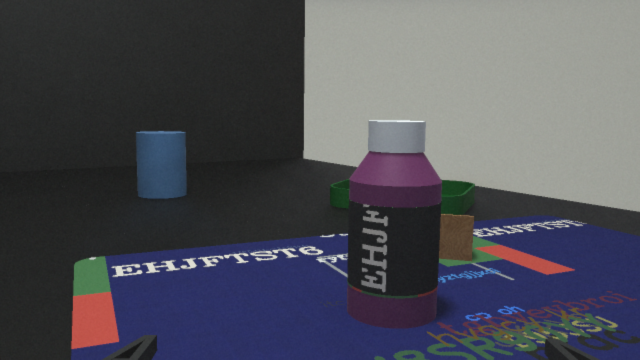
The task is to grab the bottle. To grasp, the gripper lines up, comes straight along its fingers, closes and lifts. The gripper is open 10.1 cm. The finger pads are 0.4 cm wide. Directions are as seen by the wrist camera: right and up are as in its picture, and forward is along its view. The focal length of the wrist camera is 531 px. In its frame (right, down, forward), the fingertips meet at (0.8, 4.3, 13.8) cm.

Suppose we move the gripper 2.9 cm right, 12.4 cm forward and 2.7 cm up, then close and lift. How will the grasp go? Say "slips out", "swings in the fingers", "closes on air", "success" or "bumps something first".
success
